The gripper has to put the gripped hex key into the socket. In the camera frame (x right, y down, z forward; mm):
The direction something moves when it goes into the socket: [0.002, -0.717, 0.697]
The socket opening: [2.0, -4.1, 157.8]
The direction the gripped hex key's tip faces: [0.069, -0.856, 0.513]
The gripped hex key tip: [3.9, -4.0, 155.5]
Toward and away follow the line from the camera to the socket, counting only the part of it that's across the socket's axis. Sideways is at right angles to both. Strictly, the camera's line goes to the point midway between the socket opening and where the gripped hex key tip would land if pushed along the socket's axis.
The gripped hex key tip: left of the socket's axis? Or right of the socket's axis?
right

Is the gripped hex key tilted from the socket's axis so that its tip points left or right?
right

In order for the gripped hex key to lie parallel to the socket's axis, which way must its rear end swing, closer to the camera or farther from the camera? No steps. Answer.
closer

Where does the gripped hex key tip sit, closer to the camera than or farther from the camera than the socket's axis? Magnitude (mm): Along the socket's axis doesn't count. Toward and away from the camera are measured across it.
closer, 2 mm
